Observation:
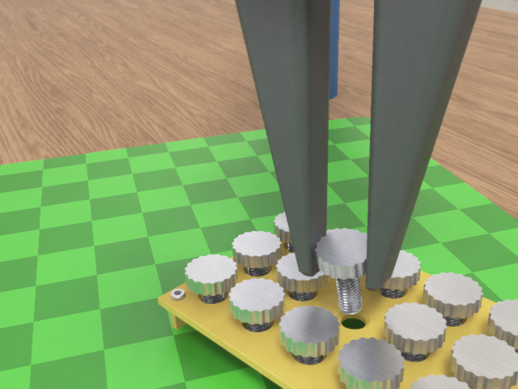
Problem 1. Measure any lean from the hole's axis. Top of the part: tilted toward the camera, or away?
Toward
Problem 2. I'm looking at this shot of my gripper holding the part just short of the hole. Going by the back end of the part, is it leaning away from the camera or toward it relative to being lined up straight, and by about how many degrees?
Toward the camera, 7°
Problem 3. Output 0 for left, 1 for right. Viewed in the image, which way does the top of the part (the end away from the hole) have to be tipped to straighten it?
1
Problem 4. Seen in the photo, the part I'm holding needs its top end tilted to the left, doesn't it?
No
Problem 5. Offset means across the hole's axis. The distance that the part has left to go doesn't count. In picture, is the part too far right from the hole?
No
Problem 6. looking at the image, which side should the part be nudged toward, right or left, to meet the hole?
right
